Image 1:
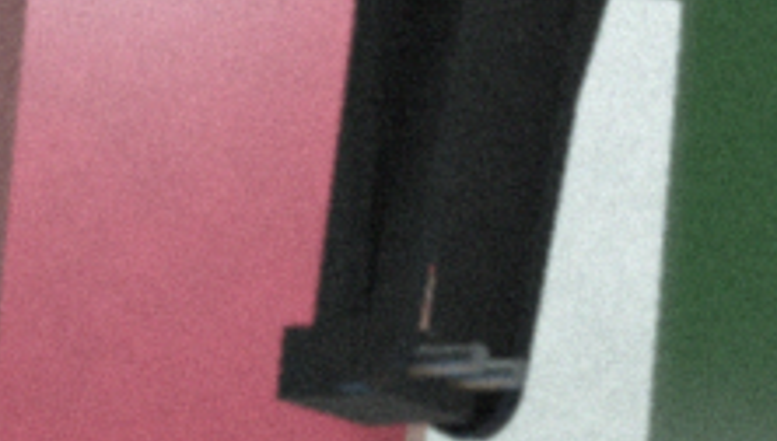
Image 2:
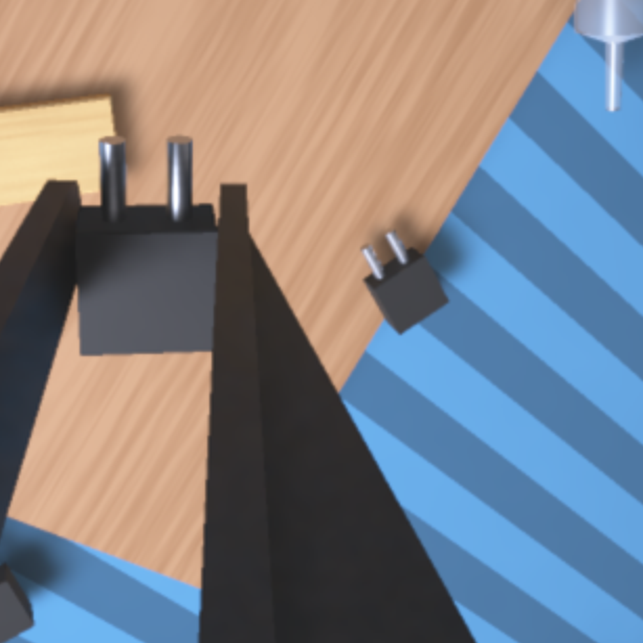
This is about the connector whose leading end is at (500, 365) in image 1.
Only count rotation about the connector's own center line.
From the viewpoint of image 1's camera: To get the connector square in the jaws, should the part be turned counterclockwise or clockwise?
Clockwise
